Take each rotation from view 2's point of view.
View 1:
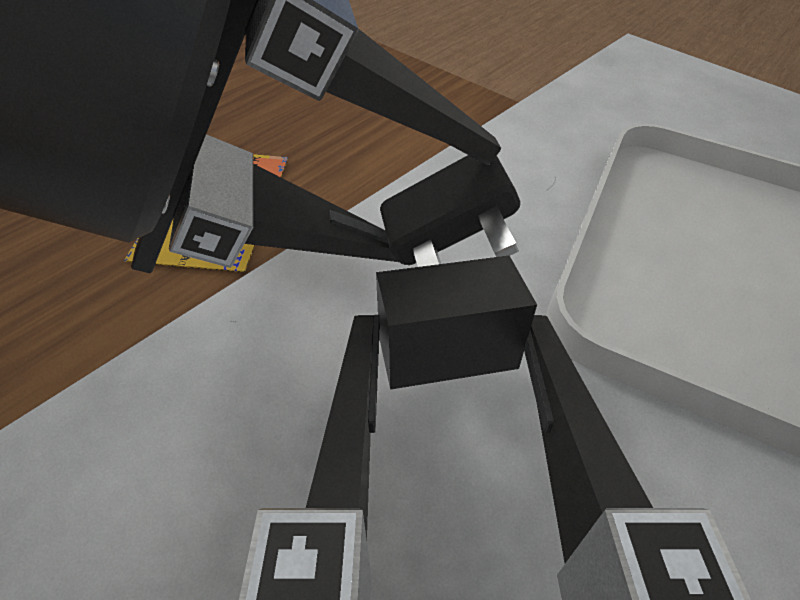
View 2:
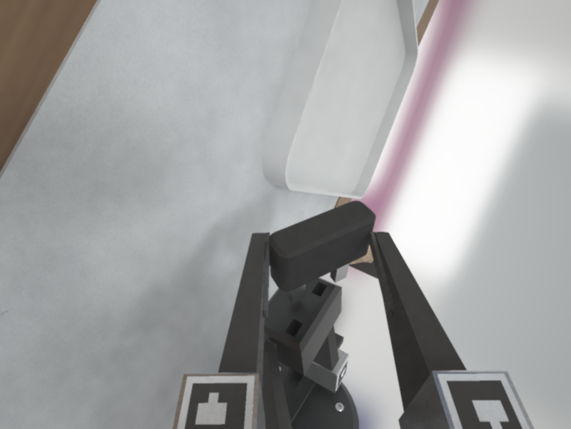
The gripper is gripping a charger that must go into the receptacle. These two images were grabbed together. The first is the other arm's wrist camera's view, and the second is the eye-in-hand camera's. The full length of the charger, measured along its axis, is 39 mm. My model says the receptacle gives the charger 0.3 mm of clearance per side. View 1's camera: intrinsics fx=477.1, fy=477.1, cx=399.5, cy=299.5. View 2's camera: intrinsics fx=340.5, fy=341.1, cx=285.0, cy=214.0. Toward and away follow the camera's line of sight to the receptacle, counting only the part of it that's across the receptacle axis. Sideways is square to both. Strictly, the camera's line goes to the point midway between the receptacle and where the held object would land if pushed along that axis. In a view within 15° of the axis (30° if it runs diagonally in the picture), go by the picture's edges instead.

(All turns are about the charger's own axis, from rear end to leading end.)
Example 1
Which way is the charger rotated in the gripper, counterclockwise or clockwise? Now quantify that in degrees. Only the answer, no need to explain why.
Counterclockwise, 29°
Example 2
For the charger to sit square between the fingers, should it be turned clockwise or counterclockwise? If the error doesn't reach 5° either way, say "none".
Clockwise
